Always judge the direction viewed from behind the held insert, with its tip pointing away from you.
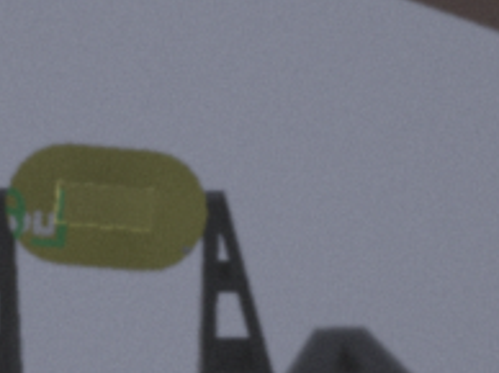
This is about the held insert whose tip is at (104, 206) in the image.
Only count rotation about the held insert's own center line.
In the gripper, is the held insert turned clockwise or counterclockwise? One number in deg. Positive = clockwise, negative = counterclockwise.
-4
